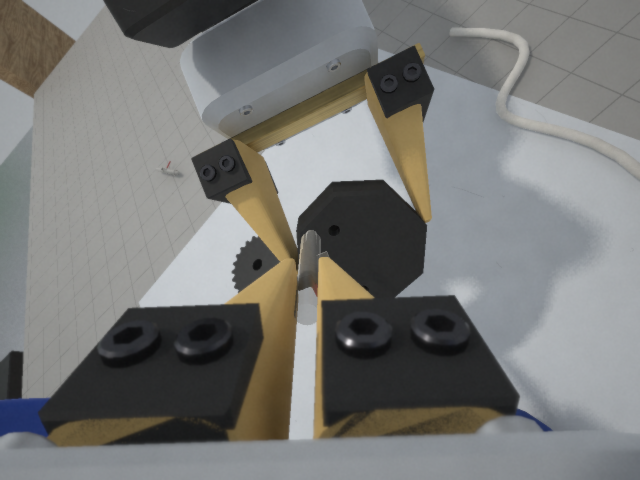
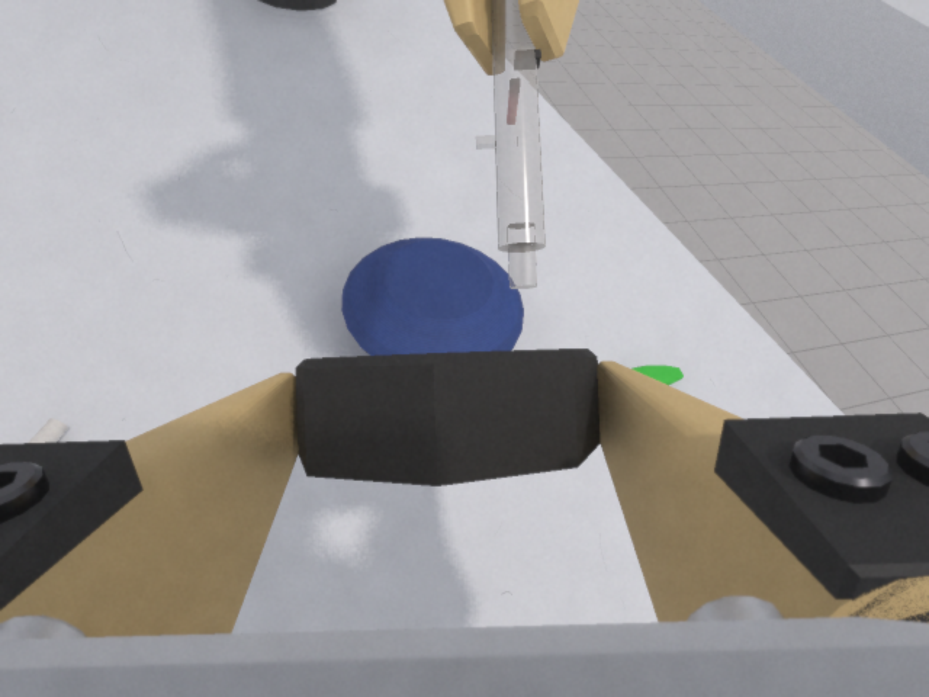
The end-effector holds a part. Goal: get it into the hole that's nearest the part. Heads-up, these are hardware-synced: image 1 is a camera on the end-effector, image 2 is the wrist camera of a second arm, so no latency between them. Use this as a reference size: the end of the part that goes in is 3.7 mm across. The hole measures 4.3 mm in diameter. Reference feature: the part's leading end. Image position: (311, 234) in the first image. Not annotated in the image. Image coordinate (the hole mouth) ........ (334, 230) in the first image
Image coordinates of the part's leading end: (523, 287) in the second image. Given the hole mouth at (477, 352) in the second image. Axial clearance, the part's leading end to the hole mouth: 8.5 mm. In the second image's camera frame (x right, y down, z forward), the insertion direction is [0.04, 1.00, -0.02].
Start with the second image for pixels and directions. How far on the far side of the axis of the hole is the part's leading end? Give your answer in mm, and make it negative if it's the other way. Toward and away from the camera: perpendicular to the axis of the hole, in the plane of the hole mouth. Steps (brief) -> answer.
The second image: tip at (523, 287), hole at (477, 352)
The first image: tip at (311, 234), hole at (334, 230)
Let g be the gap along the axis, d the offset away from the second image's camera, and s the offset to the right in the second image
s ≈ 6.7 mm
In the second image it looks 8.5 mm out along the axis: 1.0 g - 0.01 d = 8.5
In the first image it looks 0.6 mm out along the axis: 0.38 g + 0.89 d + 0.25 s = 0.6
Solving: g = 8.5 mm, d = -4.8 mm
Answer: -4.8
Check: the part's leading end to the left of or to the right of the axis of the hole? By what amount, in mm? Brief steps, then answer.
Tip at (523, 287), hole at (477, 352)
Gap along the axis ≈ 8.5 mm
Pushed straight in, it lands at (525, 350)
Its miss has a component of 48.3 px to the right
Scale that way ≈ 7.16 px/mm
Offset = 48.3 / 7.16 = 6.7 mm
Answer: 6.7 mm right
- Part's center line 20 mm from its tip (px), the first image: (309, 261)
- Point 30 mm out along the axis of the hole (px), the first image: (338, 270)
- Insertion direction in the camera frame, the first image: [0.00, -0.40, 0.92]
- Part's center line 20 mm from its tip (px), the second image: (517, 140)
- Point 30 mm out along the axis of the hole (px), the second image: (469, 147)
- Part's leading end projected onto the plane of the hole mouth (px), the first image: (311, 225)
